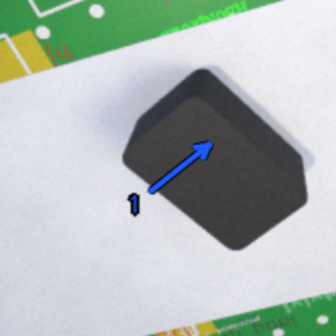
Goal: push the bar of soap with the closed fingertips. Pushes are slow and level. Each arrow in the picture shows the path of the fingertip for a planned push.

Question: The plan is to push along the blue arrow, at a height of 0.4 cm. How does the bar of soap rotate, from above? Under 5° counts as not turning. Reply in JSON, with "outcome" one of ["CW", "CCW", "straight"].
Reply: {"outcome": "CW"}
